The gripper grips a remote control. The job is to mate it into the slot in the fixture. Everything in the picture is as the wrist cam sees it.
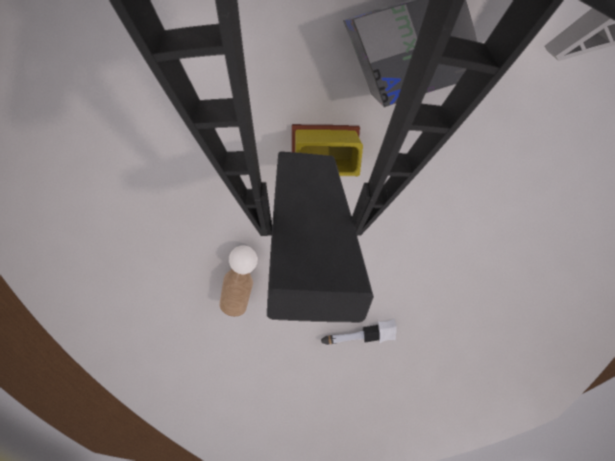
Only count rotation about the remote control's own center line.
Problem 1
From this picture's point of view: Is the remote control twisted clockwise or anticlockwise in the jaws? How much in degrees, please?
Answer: Clockwise, 5.5°
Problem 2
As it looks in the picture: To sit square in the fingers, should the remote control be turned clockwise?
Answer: No
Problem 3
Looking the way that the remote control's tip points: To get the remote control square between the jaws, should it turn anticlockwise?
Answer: Yes
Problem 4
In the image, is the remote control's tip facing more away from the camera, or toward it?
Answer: Away
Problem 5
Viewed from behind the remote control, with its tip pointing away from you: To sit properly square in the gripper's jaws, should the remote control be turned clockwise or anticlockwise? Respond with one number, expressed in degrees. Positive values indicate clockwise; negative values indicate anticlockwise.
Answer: -5.5
